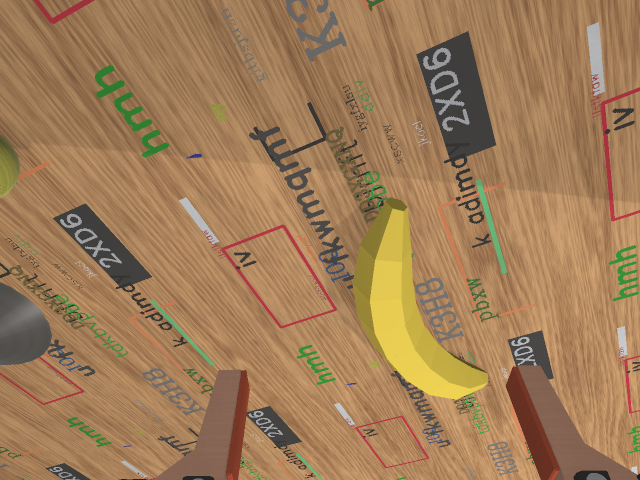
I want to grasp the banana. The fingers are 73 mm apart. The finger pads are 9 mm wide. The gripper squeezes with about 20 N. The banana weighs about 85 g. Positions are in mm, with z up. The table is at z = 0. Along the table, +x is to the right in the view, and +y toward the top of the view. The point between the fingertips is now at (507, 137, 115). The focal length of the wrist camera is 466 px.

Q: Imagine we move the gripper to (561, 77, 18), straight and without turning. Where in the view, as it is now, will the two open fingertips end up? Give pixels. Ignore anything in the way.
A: (383, 293) and (522, 290)

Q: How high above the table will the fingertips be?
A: 18 mm

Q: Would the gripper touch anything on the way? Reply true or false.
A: true
